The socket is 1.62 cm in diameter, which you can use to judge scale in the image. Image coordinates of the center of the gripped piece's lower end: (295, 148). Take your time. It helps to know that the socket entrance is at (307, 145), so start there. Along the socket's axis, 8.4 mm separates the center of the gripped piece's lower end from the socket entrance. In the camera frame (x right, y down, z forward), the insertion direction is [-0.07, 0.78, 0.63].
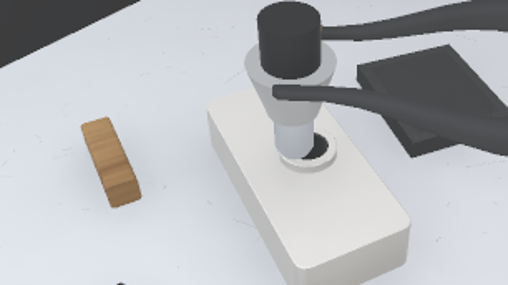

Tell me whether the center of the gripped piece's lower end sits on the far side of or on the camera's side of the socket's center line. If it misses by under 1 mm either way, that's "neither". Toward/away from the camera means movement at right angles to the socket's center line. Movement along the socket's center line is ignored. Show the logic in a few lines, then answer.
Bottom at (295, 148), socket at (307, 145)
Gap along the axis ≈ 8.4 mm
Pushed straight in, it lands at (295, 163)
Its miss has a component of 17.6 px towards the camera
Scale that way ≈ 1.65 px/mm
Offset = 17.6 / 1.65 = 10.7 mm
Final answer: Camera's side

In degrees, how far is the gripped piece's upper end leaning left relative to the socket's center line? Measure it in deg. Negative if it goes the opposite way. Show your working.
Bottom at (295, 148)
50 mm back along its center line: (290, 48)
If it were straight, that would be at (290, 46)
The difference has a component of 0.3 px left
At about 2.84 px/mm, that's 0.3 / 2.84 = 0.1 mm
Its upper end leans asin(0.1 / 50) = 0° that way
Final answer: 0
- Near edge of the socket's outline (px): (308, 158)
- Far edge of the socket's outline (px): (307, 133)
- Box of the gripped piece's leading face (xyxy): [280, 138, 309, 159]
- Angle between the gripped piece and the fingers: 90°
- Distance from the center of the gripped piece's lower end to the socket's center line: 11.9 mm
